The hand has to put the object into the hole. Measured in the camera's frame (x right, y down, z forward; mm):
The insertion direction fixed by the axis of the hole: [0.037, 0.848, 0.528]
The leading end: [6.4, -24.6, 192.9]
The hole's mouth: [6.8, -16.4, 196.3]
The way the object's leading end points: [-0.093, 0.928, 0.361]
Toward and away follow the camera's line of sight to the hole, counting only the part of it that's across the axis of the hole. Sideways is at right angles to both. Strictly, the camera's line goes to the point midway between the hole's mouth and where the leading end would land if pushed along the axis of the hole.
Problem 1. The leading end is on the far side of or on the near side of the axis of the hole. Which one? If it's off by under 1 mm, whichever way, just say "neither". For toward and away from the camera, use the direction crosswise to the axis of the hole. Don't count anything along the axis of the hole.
far side
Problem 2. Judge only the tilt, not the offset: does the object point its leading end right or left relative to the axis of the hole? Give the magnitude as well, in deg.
left, 7 degrees
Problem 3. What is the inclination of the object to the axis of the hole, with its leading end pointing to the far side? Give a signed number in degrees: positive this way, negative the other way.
-11
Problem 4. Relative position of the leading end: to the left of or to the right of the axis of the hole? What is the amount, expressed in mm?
0 mm
